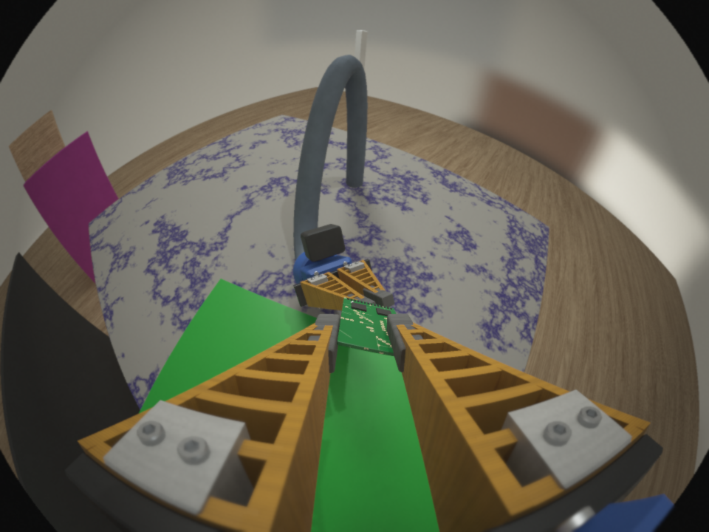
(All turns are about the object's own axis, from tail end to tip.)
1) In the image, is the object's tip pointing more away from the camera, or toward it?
Away
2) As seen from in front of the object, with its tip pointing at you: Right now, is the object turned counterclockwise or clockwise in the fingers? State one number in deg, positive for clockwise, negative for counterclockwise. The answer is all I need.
-14
